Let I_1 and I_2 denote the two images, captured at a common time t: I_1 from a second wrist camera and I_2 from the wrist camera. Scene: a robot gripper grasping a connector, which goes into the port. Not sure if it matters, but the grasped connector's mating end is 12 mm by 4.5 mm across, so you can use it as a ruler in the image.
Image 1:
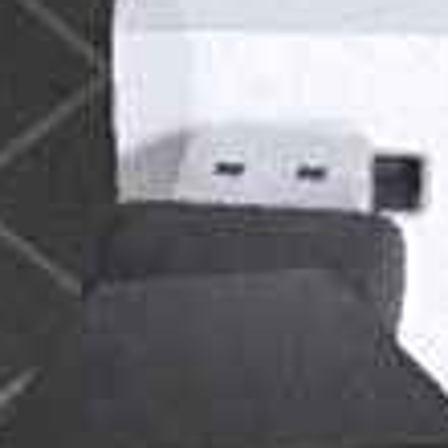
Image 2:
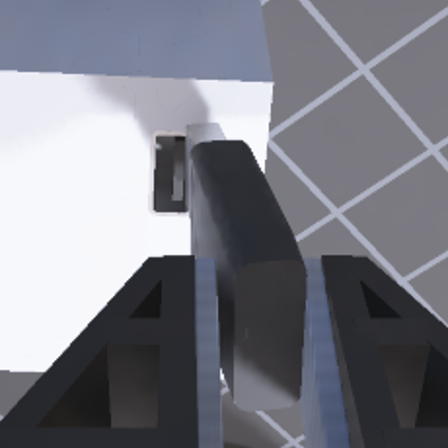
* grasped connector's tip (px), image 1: (283, 158)
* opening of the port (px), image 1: (331, 182)
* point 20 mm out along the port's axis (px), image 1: (338, 386)
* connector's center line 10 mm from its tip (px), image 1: (262, 236)
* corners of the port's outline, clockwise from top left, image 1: (241, 152), (424, 155), (421, 211), (241, 208)
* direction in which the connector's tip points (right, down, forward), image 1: [0.22, -0.43, 0.87]
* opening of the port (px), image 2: (172, 174)
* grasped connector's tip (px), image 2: (202, 164)
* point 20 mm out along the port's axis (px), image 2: (170, 268)
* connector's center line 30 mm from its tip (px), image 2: (250, 287)
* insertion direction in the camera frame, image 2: [0.00, -0.49, 0.87]
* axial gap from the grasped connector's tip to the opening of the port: 2 mm
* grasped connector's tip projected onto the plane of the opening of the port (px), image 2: (202, 154)
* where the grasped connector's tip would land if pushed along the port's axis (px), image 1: (283, 136)
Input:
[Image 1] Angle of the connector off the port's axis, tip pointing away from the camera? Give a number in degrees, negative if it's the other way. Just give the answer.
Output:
8.6
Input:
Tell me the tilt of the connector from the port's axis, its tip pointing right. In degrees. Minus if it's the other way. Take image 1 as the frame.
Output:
7.4
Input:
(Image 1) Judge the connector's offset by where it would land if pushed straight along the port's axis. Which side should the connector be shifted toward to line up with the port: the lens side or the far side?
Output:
the far side
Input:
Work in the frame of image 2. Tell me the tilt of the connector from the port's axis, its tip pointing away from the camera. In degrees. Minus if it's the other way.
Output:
7.3
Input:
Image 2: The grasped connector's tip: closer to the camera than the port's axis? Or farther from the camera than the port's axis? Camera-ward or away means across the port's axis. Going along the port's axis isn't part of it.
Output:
closer
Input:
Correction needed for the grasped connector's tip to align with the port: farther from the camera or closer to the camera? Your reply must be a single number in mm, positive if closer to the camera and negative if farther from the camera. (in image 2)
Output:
-3
